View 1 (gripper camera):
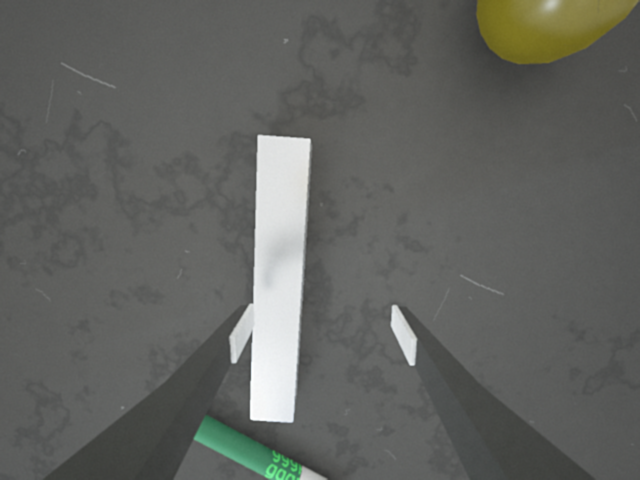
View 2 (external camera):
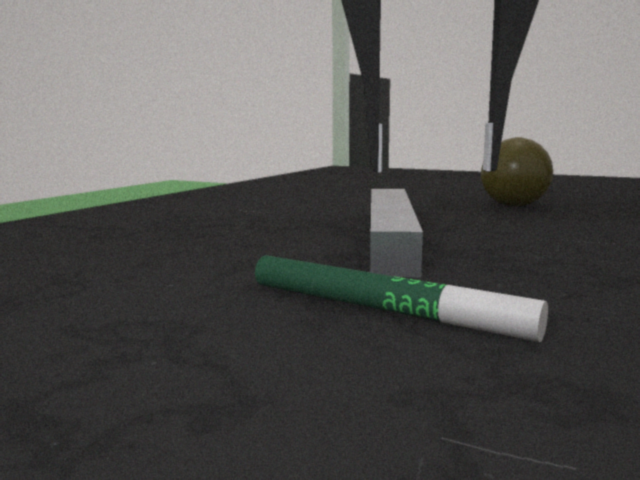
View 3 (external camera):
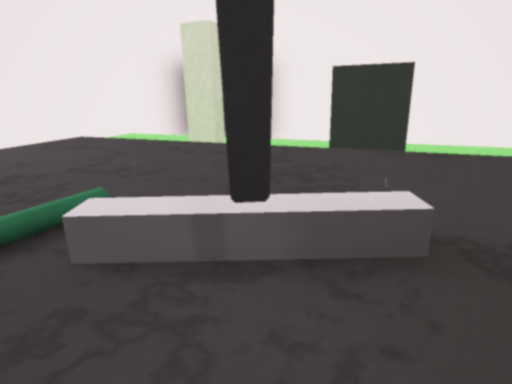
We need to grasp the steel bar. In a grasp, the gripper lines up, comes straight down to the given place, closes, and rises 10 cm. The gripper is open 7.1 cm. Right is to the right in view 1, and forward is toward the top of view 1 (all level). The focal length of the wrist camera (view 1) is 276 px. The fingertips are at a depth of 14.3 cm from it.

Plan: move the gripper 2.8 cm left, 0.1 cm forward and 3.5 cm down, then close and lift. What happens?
It's held firmly, and lifts cleanly.

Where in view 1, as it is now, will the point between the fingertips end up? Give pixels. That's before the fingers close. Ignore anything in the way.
(280, 287)

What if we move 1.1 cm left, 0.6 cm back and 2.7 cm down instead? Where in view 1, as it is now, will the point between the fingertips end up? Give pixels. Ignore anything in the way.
(305, 304)

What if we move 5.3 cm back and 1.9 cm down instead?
(322, 379)

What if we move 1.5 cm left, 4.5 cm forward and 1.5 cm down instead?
(295, 224)

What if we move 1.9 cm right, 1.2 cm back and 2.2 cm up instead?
(365, 363)

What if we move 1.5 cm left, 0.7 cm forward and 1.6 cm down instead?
(297, 290)

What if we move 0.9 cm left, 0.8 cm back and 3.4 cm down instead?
(308, 302)

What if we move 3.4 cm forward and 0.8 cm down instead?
(323, 247)
